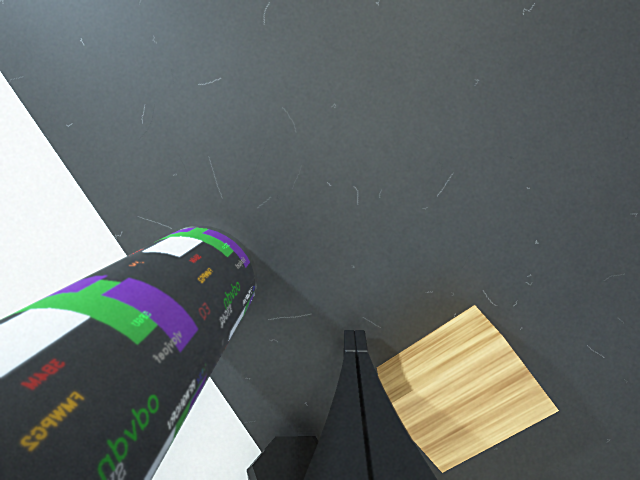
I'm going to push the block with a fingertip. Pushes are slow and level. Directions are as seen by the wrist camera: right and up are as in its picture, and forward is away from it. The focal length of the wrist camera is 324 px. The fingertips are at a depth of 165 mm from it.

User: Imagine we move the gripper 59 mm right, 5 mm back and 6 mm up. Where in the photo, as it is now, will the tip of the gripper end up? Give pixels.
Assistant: (475, 337)

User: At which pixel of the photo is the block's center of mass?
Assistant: (458, 387)

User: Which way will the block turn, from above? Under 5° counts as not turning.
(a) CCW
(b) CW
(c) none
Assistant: b
